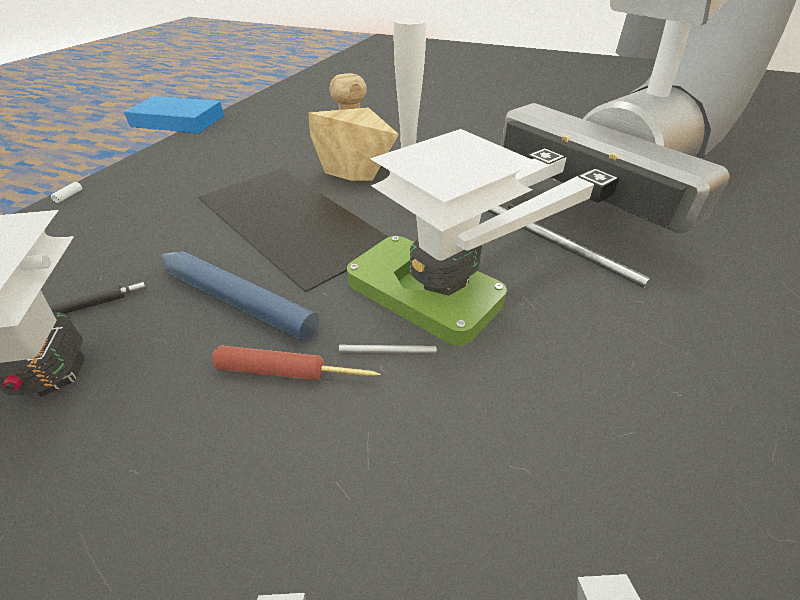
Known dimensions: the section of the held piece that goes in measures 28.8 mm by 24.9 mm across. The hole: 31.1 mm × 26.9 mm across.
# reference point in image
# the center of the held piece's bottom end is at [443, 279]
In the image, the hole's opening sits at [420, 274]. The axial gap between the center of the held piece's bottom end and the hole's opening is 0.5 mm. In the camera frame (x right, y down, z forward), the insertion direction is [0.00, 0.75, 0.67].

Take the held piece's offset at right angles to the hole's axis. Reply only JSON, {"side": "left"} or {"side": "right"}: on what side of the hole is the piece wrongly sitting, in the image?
{"side": "right"}
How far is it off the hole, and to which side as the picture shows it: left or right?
13 mm to the right
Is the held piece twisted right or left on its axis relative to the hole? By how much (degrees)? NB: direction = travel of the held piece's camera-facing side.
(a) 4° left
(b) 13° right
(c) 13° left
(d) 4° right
c
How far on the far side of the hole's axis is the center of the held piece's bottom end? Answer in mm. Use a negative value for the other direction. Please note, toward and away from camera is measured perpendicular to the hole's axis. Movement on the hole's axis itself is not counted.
-4
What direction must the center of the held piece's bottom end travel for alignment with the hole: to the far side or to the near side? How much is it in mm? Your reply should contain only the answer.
4 mm to the far side
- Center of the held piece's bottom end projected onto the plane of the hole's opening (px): [443, 280]
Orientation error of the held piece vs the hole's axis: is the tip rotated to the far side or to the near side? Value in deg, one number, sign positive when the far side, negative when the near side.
0
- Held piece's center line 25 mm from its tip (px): [446, 243]
